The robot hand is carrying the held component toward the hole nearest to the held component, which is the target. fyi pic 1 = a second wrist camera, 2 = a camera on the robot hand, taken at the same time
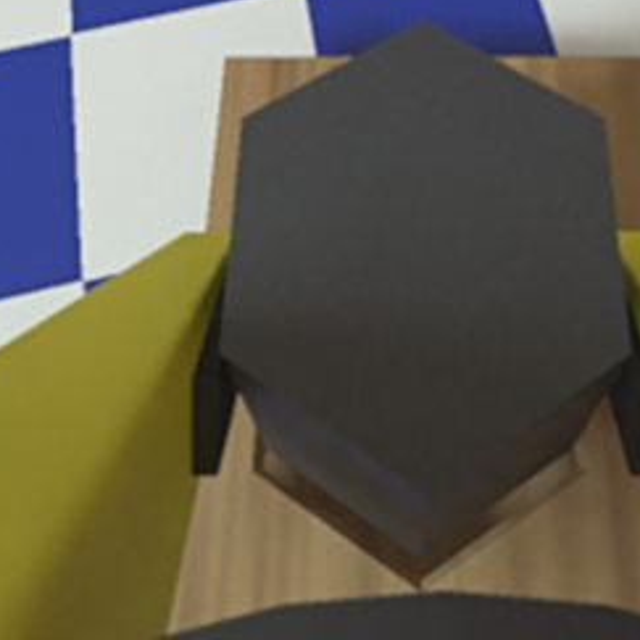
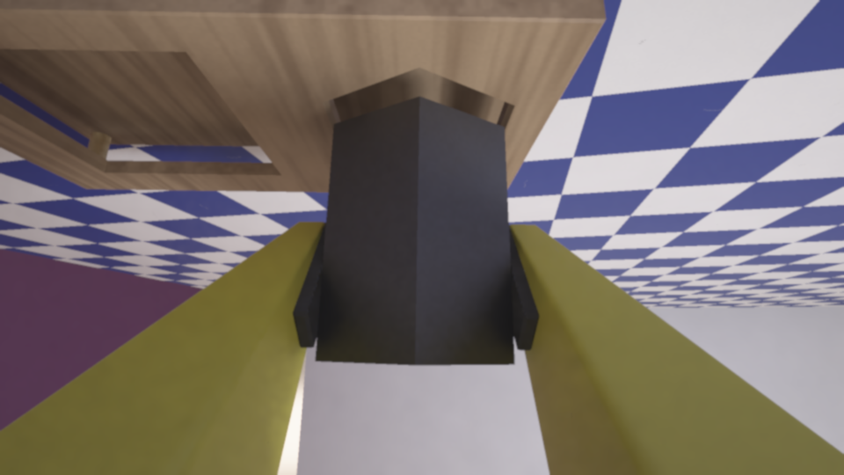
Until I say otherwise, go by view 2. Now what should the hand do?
It's lined up and straight, so guide it straight in.
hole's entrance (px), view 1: (420, 361)
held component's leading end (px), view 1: (419, 350)
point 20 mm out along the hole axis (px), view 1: (421, 318)
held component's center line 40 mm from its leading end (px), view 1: (423, 248)
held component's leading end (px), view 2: (418, 148)
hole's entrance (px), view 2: (418, 132)
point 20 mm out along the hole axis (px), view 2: (417, 216)
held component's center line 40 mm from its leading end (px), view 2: (415, 330)
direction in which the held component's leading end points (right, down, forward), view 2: [0.02, -0.97, 0.26]
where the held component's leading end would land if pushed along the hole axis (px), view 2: (419, 133)
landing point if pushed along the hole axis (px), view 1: (419, 358)
